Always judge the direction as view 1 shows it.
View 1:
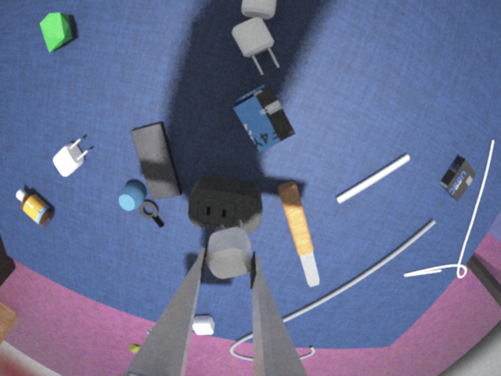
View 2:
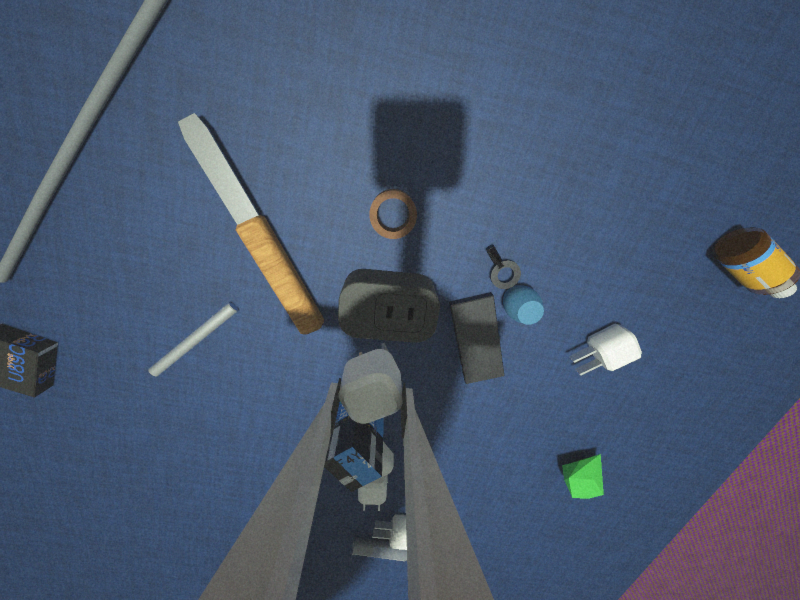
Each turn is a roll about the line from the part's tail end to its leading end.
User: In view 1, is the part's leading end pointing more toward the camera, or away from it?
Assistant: away
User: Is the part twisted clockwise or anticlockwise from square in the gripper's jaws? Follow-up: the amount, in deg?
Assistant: anticlockwise, 29.1°
